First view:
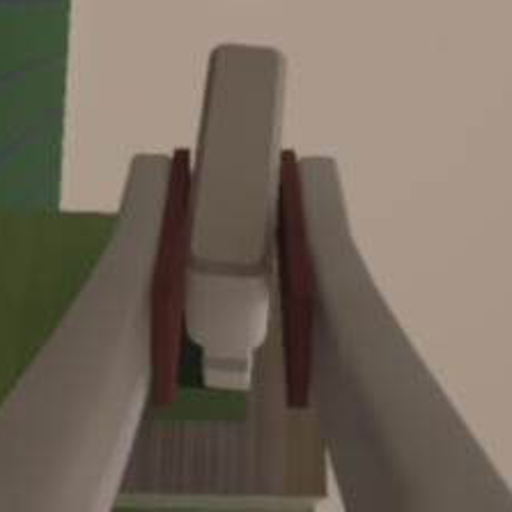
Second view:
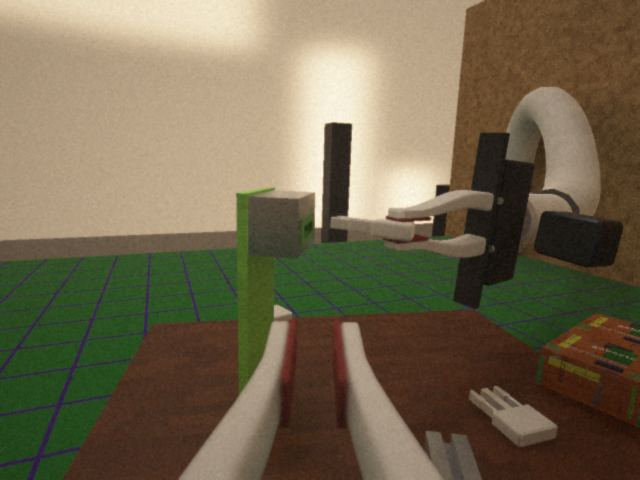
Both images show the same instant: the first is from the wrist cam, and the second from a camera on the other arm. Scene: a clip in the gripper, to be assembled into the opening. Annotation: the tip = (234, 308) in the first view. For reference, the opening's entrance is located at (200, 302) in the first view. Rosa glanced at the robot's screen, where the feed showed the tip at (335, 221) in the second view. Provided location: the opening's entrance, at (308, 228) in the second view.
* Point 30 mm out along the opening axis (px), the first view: (207, 243)
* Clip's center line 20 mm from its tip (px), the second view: (369, 225)
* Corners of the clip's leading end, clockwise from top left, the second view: (331, 217), (340, 215), (339, 225), (329, 227)
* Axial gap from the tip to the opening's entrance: 15 mm
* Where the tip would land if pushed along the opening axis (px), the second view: (310, 220)
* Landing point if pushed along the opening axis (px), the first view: (228, 332)

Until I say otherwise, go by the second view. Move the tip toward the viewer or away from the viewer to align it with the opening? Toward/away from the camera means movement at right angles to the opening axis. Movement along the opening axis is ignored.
Toward

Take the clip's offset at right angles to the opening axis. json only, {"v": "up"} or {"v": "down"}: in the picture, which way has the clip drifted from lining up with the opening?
{"v": "up"}

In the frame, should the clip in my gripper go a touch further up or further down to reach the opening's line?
down

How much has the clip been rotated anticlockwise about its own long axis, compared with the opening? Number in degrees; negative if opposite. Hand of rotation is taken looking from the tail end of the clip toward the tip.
-4.9

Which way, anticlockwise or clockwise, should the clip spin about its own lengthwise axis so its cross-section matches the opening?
Anticlockwise

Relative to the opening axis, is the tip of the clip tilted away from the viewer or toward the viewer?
Away

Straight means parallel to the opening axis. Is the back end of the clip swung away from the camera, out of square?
No

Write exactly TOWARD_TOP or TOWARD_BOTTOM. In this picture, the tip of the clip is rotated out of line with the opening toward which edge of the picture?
TOWARD_TOP

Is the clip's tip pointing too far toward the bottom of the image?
No

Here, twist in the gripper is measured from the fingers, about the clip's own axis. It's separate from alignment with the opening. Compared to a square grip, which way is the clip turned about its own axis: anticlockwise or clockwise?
Clockwise

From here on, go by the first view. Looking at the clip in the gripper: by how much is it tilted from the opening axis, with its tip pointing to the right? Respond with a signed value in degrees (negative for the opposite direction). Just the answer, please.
2.9

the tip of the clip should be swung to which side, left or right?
left
